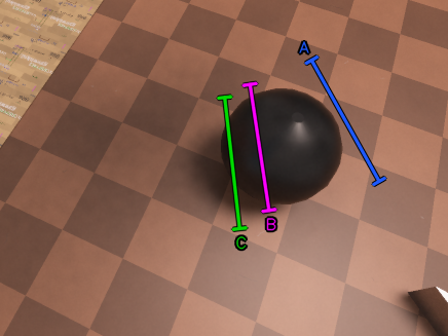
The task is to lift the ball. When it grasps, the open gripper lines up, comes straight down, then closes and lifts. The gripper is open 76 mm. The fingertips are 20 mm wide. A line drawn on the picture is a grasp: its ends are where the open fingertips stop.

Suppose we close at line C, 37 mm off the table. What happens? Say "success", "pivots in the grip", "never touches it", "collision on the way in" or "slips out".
slips out
